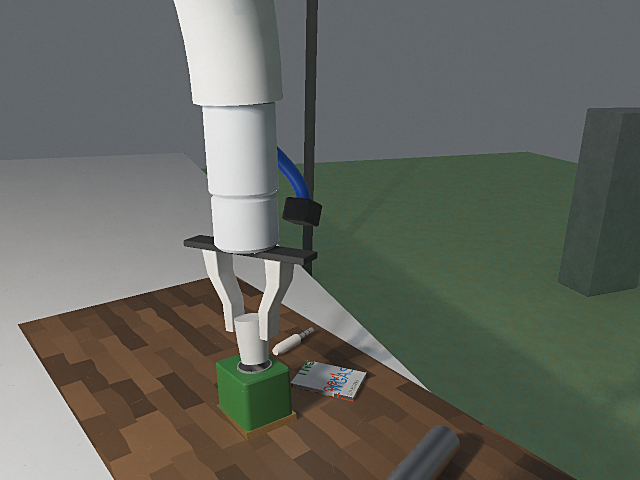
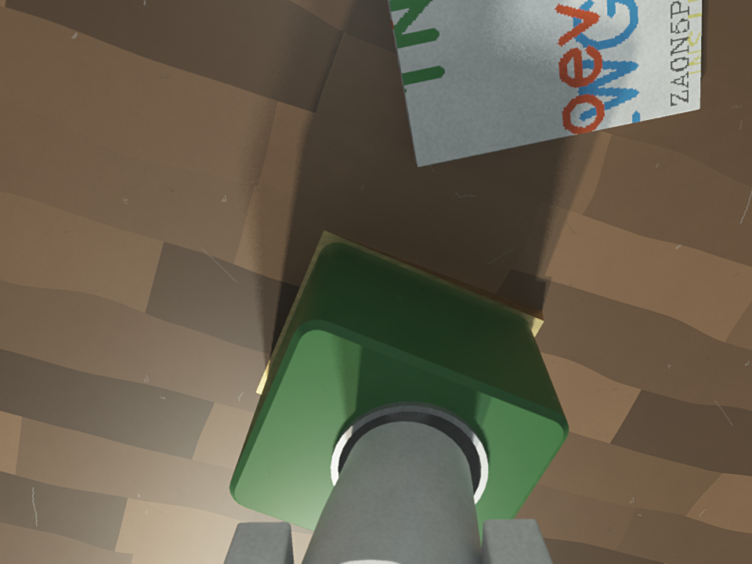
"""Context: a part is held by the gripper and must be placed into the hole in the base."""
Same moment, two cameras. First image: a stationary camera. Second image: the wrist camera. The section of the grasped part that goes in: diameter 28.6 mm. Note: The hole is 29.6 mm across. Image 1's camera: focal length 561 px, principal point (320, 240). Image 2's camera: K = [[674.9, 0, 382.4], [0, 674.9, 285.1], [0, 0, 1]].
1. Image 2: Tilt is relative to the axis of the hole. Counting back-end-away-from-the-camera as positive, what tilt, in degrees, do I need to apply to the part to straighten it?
4 degrees
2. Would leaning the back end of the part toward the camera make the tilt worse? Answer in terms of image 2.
Yes
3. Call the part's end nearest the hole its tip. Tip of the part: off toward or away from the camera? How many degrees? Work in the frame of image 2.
Away, 4°
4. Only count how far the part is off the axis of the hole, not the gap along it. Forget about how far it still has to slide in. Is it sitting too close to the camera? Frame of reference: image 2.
Yes
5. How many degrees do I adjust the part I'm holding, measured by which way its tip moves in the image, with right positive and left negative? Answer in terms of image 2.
-6°
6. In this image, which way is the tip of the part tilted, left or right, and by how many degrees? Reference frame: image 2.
Right, 6 degrees
